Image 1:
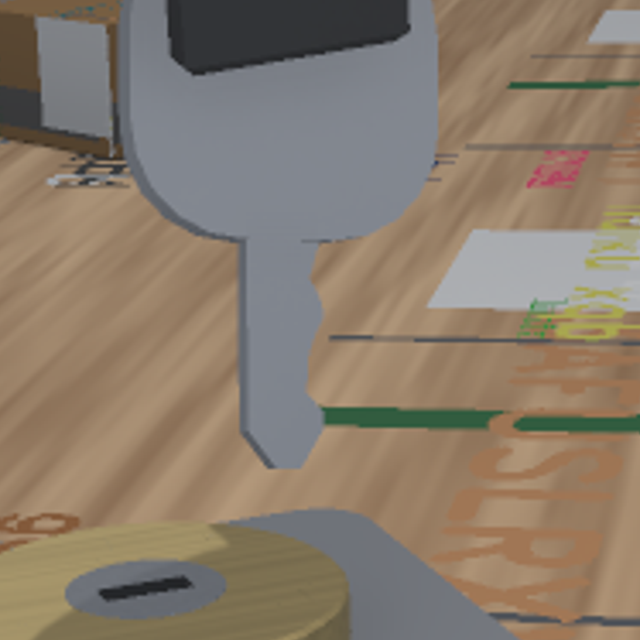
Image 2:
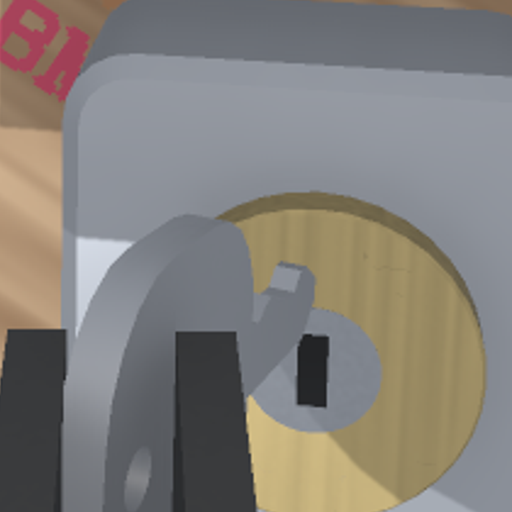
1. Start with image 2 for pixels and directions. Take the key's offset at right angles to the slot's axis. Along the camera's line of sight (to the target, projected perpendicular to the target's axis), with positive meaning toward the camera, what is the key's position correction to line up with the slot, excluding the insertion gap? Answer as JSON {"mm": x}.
{"mm": -12}

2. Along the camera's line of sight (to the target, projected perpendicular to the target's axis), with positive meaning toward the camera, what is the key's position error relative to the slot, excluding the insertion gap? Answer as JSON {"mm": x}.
{"mm": 12}

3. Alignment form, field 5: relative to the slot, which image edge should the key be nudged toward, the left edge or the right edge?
Right edge

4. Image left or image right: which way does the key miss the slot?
Image left

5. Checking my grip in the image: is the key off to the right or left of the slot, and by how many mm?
Left, 1 mm

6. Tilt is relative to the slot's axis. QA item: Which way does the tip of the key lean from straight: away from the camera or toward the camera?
The tip leans 8° away from the camera.

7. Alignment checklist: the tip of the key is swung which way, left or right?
right
